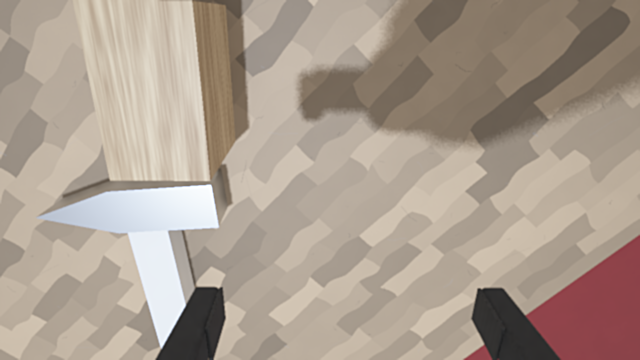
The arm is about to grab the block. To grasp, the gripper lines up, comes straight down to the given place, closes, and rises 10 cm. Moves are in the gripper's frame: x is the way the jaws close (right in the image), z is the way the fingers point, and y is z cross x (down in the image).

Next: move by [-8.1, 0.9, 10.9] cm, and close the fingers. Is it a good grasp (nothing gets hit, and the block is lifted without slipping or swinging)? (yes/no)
no
